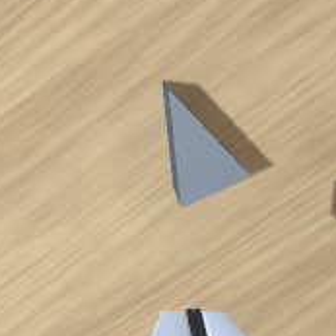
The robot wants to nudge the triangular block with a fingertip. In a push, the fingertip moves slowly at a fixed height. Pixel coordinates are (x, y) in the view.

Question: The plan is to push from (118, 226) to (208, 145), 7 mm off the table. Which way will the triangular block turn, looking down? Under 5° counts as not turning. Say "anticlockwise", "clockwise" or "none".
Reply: anticlockwise
